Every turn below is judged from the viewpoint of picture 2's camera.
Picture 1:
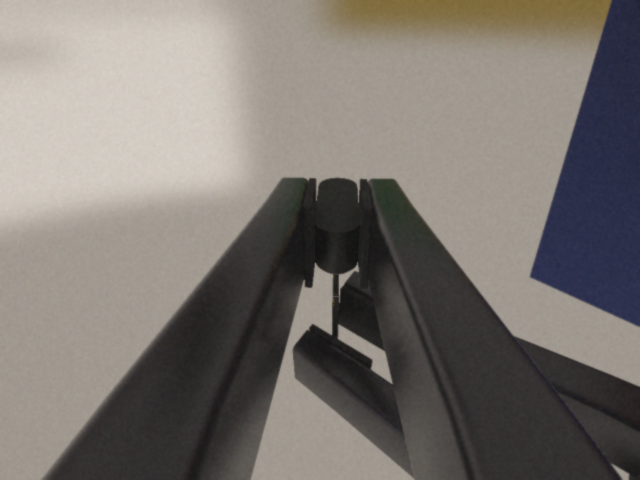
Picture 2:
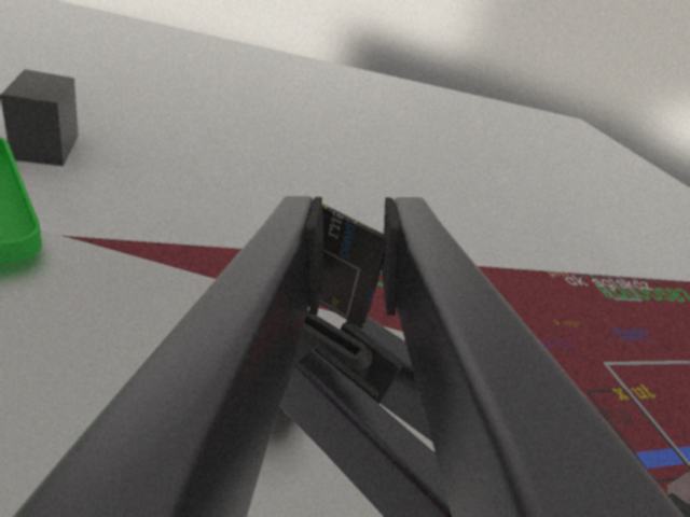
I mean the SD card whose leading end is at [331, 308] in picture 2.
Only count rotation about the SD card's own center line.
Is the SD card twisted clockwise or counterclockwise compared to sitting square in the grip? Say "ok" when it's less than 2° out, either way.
clockwise
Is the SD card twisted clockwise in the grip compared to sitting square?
yes
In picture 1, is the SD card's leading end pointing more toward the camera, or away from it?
toward
